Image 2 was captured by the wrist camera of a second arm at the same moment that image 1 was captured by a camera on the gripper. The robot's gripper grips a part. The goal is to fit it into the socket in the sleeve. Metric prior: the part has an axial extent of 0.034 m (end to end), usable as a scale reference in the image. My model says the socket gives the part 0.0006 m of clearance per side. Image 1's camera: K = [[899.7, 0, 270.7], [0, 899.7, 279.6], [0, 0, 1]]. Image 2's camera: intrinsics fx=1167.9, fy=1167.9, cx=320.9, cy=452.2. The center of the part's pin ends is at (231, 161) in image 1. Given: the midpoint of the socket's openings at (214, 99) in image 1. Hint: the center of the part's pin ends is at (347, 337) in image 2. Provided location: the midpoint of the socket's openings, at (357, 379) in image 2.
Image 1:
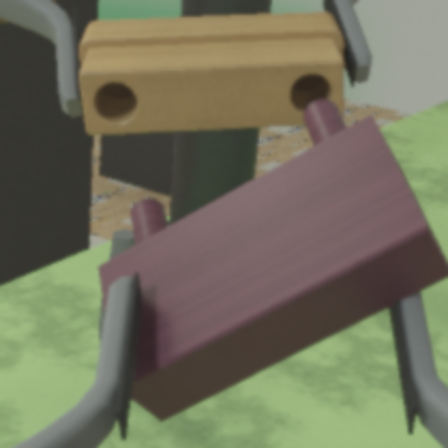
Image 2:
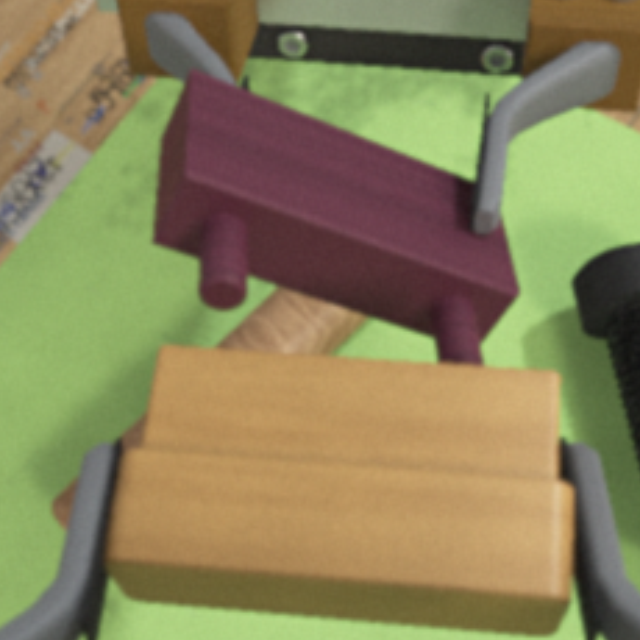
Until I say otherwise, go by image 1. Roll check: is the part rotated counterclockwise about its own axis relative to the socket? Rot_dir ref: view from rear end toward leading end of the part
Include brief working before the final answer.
Across its leading end, its midline runs from (132, 217) to (335, 103)
Matched to the socket, that would run from (112, 177) to (344, 146)
So it's rolled about 28° counterclockwise
=> Yes
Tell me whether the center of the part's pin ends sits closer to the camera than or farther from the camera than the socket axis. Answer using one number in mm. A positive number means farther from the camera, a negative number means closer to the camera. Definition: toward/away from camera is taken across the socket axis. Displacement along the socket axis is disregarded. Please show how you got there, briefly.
Image 1: leading end at (231, 161), socket at (214, 99)
Image 2: leading end at (347, 337), socket at (357, 379)
Let g be the gap along the axis, d the offset away from image 1's camera, and s the offset to the right in image 1
s ≈ 2.2 mm
In image 1 it looks 9.3 mm out along the axis: 0.33 g + 0.94 d - 0.02 s = 9.3
In image 2 it looks 4.6 mm out along the axis: 0.88 g - 0.46 d - 0.04 s = 4.6
Solving: g = 8.9 mm, d = 6.8 mm
=> 6.8
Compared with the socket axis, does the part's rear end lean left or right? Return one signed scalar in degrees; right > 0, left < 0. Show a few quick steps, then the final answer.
Leading end at (231, 161)
30 mm back along its center line: (277, 310)
If it were straight, that would be at (237, 259)
The difference has a component of 39.5 px right
At about 7.99 px/mm, that's 39.5 / 7.99 = 4.9 mm
Its rear end leans asin(4.9 / 30) = 9° that way, so its leading end points left
=> 9
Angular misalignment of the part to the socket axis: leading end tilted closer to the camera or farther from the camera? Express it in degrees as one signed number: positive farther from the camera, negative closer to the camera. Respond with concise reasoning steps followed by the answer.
If it were straight, the part would be seen about 23° from end-on
It's seen about 41° from end-on
Its rear end leans 41 - 23 = 18° farther from the camera, so its leading end points closer to the camera
=> -18
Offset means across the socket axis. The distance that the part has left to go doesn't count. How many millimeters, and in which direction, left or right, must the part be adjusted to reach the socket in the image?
2.2 mm, left
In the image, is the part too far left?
No
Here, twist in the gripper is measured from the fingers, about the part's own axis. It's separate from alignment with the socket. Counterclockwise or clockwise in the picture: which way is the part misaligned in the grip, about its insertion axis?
counterclockwise
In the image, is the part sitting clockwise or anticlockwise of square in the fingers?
anticlockwise
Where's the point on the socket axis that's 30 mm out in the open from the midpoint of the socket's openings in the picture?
(216, 178)
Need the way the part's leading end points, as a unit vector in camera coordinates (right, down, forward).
[-0.23, -0.72, 0.65]
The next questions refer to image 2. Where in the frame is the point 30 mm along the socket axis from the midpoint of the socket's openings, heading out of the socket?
(382, 148)
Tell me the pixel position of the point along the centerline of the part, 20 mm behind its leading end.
(338, 227)
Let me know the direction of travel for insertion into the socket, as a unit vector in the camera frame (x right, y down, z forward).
[-0.11, 0.91, -0.41]
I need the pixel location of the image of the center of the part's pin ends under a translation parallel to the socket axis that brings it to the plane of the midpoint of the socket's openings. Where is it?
(340, 407)
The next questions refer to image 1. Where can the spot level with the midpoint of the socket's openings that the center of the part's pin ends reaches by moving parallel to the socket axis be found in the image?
(229, 139)
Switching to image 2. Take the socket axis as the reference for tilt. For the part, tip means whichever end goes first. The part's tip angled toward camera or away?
toward
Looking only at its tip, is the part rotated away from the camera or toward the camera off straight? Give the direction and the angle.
Toward the camera, 18°
